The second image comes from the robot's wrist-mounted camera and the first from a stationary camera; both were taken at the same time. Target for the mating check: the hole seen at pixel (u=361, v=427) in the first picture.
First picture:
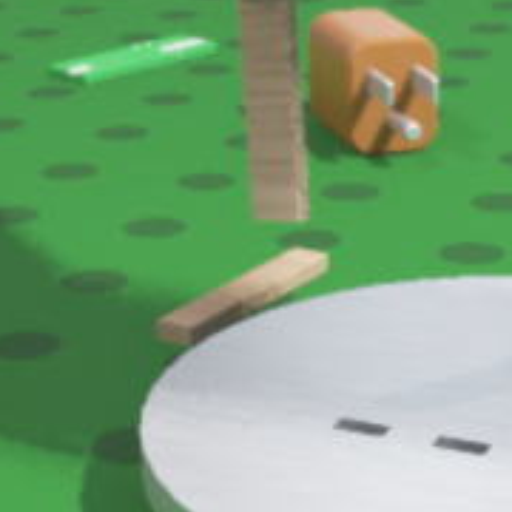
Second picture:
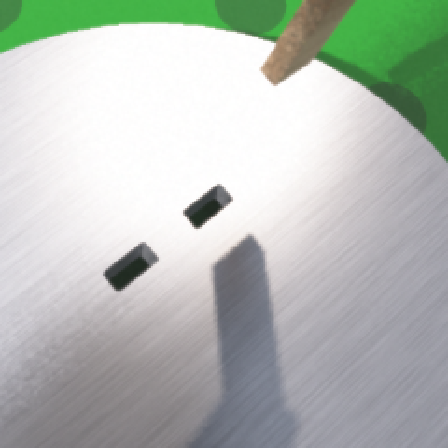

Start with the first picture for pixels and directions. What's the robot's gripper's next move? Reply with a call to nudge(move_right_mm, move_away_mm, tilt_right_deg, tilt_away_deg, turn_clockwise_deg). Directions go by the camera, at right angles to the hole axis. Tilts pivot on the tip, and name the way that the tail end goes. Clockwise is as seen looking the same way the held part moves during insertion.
nudge(12.8, -3.5, 3, -8, -1)
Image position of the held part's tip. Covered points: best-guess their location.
(281, 218)
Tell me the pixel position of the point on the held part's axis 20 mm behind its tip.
(273, 98)
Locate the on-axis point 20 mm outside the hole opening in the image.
(360, 314)
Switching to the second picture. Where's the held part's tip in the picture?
(285, 66)
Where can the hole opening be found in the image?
(208, 205)
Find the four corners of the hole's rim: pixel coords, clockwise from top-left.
(180, 211), (219, 181), (235, 199), (196, 231)
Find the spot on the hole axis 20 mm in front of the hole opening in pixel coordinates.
(221, 160)
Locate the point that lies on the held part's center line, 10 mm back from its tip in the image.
(304, 37)
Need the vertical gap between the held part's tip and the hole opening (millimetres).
36
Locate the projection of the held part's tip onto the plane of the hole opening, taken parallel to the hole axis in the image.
(254, 156)
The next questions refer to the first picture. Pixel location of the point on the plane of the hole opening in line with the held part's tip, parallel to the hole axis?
(285, 419)
